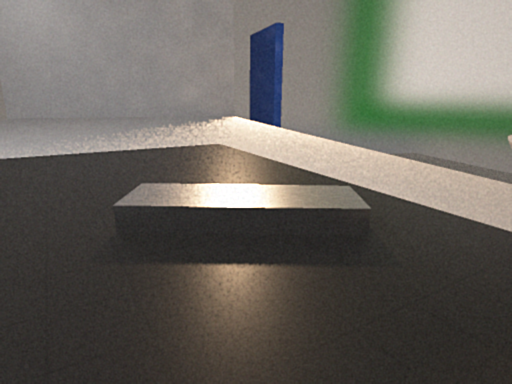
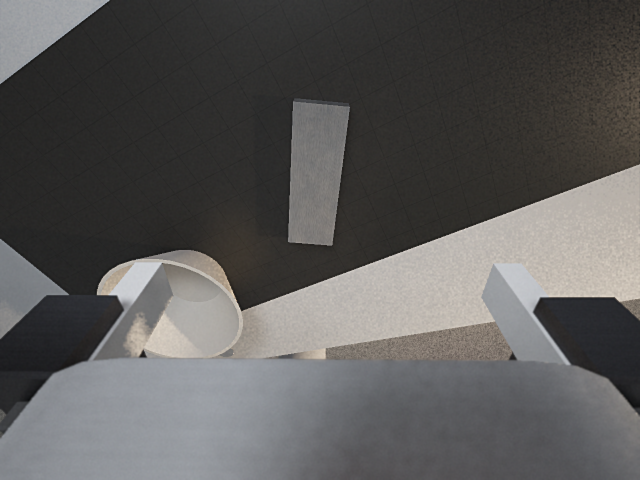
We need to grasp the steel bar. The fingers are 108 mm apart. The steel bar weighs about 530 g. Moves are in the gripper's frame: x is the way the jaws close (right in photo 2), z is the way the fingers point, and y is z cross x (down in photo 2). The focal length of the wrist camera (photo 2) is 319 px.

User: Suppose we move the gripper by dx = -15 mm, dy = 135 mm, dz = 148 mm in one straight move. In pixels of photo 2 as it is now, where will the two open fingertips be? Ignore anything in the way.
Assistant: (254, 286) and (366, 286)

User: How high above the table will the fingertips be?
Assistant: 28 mm

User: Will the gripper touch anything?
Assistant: Yes

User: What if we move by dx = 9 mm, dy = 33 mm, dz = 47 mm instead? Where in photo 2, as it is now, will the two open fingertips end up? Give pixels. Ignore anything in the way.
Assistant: (239, 268) and (447, 268)

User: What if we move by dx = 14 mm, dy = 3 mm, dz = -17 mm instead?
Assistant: (194, 320) and (551, 323)
